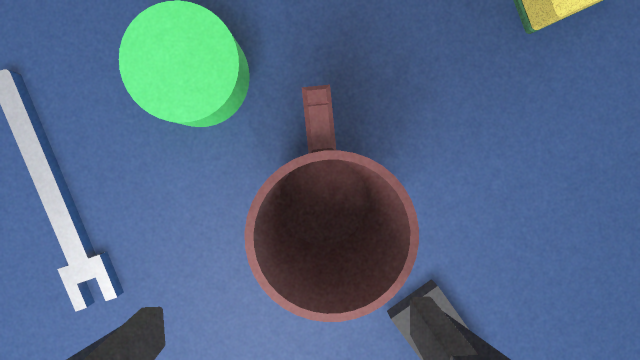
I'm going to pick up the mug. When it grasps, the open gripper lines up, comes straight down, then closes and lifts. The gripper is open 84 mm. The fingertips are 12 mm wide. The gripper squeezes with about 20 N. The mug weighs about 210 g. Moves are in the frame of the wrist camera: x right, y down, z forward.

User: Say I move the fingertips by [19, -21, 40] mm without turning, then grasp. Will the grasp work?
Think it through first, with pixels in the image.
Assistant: Open fingertips: [248, 241] and [426, 235]
Their height above the table: 78 mm
Way in: clear.
The fingers overlap it by 24 mm from their tips.
Width at the pads: 67 mm
Once gripped, the pads press on it head-on.
Weight: about 210 g
Center of mass: [325, 200], 14 mm horizontally from the middle of where it's gripped
The pads can hold that.
Answer: Yes

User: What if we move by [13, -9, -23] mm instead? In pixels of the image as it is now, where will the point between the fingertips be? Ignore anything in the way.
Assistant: [328, 327]

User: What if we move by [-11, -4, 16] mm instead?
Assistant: [264, 293]

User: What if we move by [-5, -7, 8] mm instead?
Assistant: [278, 292]

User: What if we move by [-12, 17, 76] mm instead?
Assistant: [280, 291]

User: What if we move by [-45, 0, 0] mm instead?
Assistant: [156, 321]
